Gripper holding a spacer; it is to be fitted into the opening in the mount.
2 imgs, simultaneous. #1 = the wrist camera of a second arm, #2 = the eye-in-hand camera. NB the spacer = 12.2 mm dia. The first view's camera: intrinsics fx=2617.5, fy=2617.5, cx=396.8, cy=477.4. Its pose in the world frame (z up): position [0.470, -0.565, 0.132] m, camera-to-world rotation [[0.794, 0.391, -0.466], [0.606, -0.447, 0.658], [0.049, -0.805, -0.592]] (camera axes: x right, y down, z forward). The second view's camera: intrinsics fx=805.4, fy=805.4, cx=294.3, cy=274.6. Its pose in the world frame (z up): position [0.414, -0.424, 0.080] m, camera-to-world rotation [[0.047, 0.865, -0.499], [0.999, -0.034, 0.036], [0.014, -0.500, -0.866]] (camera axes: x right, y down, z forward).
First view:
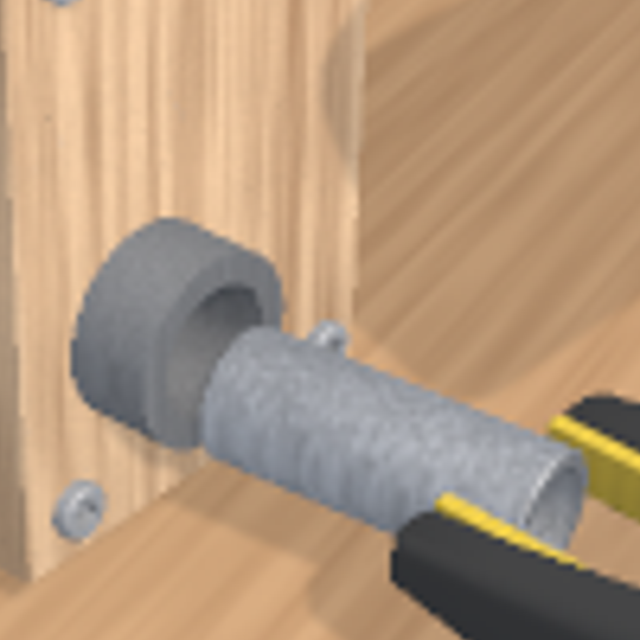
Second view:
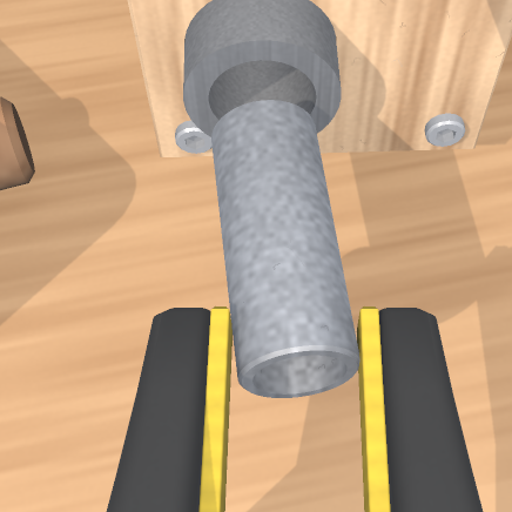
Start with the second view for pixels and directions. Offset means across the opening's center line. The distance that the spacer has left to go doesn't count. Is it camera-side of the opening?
No.
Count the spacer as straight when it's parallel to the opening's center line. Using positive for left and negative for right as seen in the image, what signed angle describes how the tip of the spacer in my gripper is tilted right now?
5°
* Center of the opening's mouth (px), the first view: [215, 351]
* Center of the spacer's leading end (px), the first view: [242, 392]
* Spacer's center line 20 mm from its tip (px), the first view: [443, 476]
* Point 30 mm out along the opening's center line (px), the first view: [503, 491]
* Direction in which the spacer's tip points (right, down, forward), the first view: [-0.84, -0.35, 0.40]
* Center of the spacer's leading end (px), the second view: [263, 136]
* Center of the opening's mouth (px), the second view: [262, 99]
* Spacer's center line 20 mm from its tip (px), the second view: [286, 285]
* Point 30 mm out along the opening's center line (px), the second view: [271, 334]
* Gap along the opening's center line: 3.1 mm
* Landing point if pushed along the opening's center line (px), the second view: [263, 116]
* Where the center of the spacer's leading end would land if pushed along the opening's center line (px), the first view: [215, 379]
